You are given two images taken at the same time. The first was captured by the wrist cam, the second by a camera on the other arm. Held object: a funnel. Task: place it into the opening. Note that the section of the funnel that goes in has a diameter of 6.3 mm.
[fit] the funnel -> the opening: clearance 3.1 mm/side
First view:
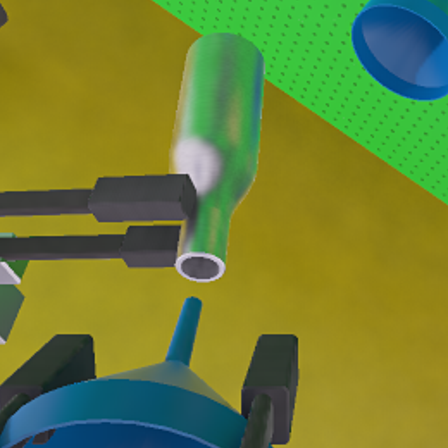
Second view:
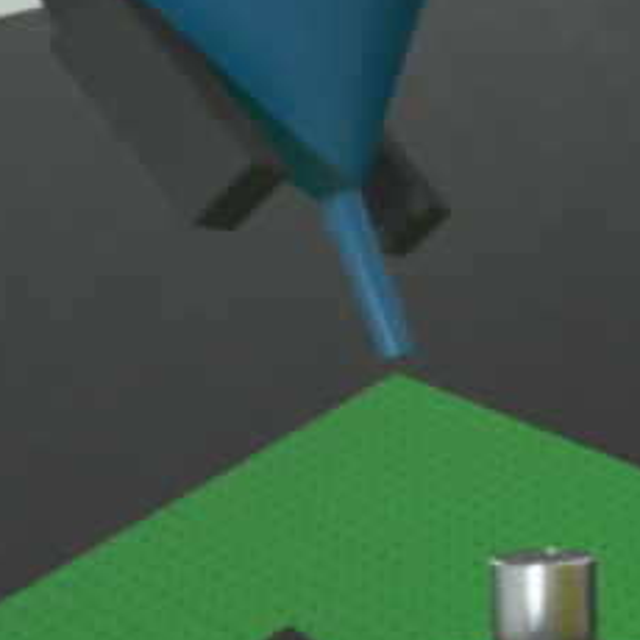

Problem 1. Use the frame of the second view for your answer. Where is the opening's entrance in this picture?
x=543, y=556
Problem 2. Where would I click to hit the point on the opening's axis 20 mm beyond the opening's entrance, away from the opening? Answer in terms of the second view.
x=539, y=424
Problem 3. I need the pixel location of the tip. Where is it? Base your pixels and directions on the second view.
x=399, y=356
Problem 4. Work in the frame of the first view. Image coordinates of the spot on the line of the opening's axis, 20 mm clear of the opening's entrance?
x=193, y=320
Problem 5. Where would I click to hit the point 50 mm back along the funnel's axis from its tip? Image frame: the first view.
x=154, y=443
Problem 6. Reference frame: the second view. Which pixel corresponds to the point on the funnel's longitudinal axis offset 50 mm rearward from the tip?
x=285, y=54
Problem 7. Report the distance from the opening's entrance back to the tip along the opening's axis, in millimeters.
30.5 mm
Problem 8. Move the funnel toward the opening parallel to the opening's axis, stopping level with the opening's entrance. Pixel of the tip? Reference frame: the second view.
x=406, y=548
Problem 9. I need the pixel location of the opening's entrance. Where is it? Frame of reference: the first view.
x=200, y=268
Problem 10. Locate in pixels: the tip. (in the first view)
x=193, y=304
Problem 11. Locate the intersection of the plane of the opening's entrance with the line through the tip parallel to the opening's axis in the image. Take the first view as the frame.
x=204, y=218
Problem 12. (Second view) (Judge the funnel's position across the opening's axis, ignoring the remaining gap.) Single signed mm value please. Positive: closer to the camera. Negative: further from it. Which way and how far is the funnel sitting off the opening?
-15.1
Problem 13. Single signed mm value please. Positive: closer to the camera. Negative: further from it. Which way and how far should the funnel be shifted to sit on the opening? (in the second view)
15.1
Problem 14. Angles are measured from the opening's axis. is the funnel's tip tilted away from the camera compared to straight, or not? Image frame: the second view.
no
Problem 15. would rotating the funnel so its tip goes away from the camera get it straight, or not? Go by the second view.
yes
